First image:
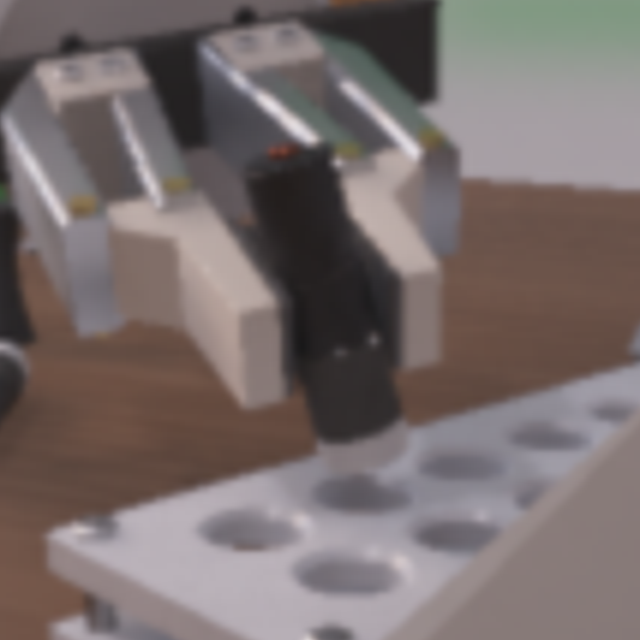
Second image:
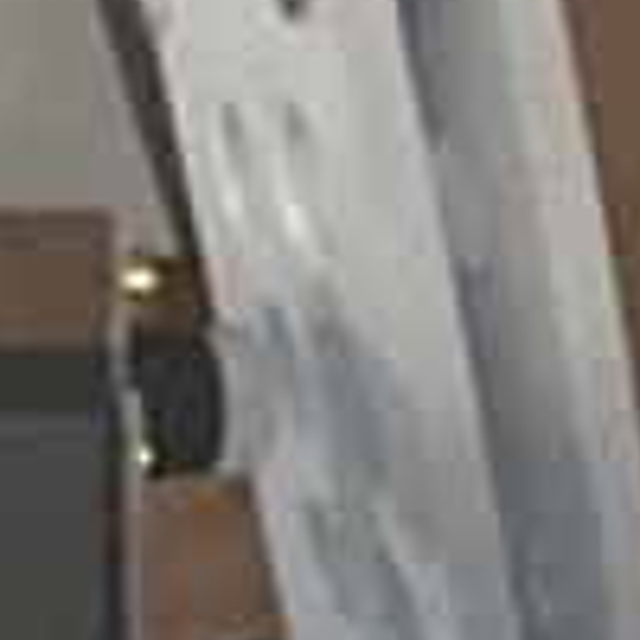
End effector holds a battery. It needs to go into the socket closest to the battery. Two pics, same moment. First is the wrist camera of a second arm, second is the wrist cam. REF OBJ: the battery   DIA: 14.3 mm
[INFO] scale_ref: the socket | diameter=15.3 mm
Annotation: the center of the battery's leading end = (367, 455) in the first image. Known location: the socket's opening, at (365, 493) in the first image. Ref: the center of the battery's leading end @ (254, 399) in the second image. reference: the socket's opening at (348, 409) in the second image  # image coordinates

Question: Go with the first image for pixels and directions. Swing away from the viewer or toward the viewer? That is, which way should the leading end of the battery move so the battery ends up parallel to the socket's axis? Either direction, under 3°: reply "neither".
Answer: toward
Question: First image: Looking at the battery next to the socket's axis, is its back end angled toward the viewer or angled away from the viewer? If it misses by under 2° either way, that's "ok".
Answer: toward
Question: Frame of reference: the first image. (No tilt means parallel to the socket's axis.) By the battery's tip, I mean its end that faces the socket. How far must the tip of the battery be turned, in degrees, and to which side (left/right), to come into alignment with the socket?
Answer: 13.7 degrees, left
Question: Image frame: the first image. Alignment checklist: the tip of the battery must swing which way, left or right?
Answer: left
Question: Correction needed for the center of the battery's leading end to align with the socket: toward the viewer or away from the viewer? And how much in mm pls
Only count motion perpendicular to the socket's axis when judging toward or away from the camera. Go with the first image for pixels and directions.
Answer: away, 4.4 mm
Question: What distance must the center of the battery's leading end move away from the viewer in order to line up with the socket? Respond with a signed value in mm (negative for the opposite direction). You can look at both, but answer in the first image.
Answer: 4.4
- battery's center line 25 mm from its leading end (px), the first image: (328, 310)
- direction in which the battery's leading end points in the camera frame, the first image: [0.23, 0.91, 0.34]
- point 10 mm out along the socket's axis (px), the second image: (252, 437)
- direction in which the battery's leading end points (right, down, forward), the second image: [0.94, 0.00, 0.34]
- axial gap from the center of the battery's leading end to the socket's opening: 8.1 mm
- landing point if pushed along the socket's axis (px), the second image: (331, 377)
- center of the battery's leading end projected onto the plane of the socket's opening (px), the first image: (367, 503)
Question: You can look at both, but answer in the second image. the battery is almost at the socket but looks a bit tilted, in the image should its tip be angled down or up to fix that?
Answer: its tip should be angled up.
